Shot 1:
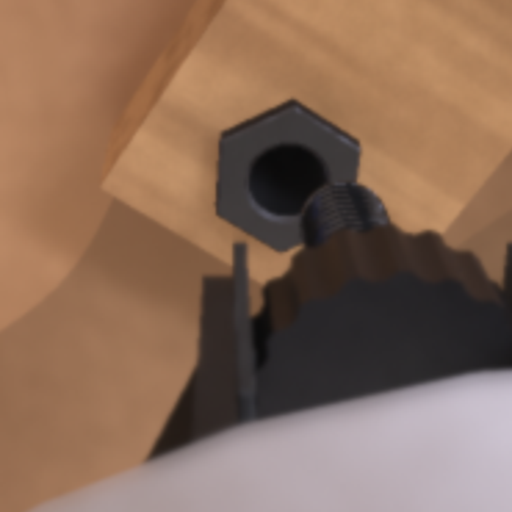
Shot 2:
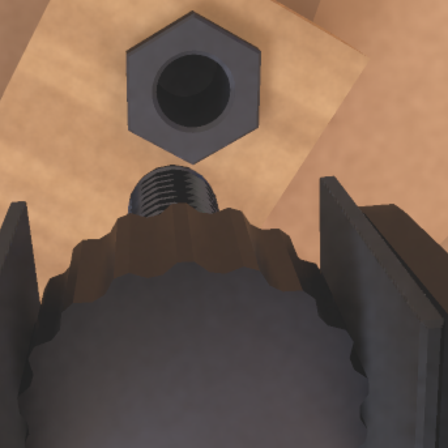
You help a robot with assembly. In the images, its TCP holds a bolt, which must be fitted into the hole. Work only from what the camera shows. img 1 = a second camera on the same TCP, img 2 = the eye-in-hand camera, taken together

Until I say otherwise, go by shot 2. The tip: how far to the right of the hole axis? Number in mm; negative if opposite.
-4.0

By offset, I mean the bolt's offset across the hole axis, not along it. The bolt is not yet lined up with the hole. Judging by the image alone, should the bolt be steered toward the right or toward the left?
Toward the right

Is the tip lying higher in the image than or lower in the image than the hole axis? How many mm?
7.0 mm lower

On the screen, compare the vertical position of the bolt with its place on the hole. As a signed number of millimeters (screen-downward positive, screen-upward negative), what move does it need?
-7.0 mm

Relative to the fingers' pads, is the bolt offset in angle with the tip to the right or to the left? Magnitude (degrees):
1° right

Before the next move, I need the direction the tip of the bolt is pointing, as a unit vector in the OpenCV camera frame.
[0.00, -0.39, 0.92]

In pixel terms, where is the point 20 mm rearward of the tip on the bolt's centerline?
(180, 289)

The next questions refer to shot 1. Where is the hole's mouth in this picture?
(287, 183)

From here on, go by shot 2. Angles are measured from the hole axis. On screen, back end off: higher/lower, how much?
Lower, 2°

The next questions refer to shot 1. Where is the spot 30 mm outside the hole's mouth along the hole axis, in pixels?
(302, 289)

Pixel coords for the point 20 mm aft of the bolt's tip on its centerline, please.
(365, 301)

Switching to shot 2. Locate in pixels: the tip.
(172, 205)

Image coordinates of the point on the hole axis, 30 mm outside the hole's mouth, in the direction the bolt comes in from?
(213, 154)

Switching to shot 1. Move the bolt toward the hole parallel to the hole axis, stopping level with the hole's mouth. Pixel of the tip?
(323, 136)

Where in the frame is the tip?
(343, 220)

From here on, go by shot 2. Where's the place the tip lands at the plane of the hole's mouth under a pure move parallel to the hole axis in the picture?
(164, 141)

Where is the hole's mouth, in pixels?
(193, 92)

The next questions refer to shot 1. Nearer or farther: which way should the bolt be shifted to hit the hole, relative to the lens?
Farther

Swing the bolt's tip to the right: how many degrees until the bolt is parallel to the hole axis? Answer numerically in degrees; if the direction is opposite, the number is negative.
1
